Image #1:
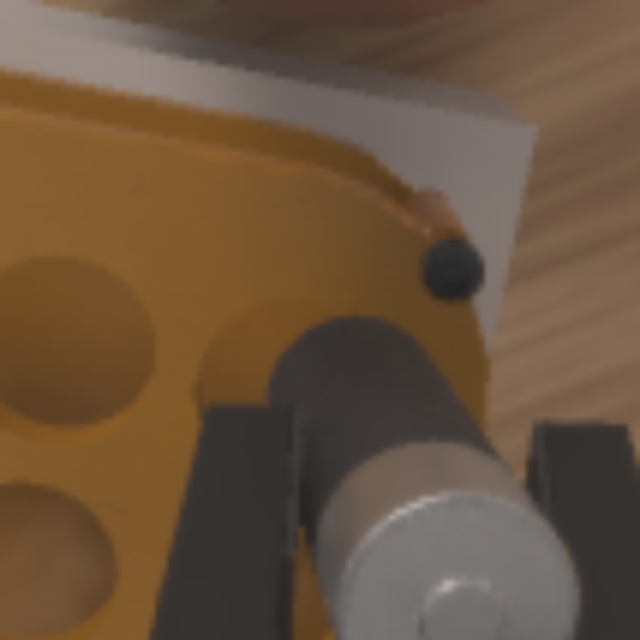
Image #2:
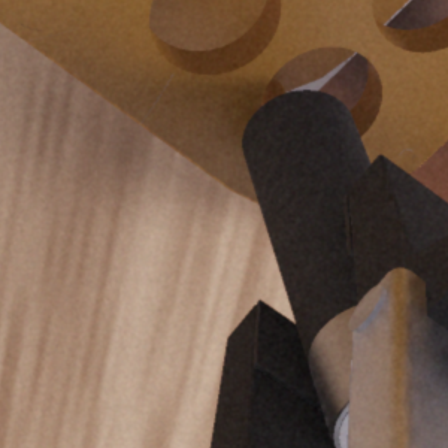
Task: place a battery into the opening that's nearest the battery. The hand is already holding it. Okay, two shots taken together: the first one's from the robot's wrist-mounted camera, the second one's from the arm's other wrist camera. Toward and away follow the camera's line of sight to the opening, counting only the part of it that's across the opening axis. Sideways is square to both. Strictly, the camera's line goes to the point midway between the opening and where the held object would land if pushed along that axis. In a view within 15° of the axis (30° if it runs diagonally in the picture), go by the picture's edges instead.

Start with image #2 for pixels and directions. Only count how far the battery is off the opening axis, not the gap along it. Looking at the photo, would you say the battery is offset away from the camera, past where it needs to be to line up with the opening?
Yes
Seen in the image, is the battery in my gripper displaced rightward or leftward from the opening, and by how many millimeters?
Leftward, 4.5 mm
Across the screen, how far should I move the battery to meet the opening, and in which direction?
4.5 mm to the right
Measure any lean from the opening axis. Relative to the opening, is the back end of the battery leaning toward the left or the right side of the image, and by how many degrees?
Toward the left side, 4.6 degrees
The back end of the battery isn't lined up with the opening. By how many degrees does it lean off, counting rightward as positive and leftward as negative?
-4.6°
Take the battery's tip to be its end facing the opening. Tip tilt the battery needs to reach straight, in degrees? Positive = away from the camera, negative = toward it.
+2.2°
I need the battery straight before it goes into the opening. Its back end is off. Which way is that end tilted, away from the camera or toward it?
Away from the camera.
